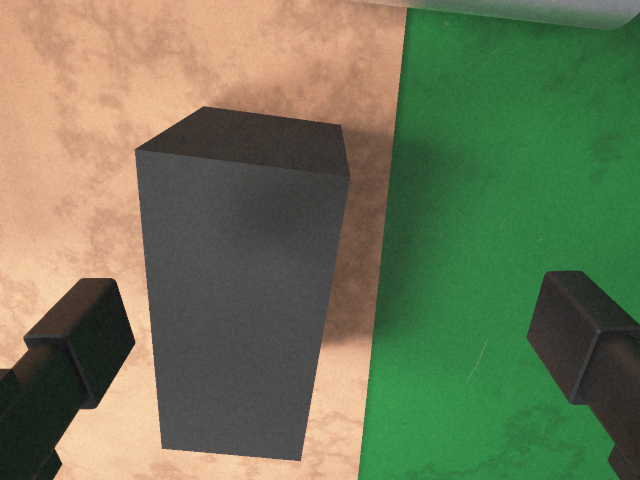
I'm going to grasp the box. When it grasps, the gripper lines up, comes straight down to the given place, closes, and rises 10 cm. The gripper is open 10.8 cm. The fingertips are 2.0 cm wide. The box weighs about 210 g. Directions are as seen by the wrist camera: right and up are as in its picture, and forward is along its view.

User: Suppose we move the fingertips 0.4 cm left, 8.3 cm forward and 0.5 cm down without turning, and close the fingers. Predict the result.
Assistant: A finger hits the box on the way in.

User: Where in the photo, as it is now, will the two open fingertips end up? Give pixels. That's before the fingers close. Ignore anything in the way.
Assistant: (204, 290) and (431, 286)
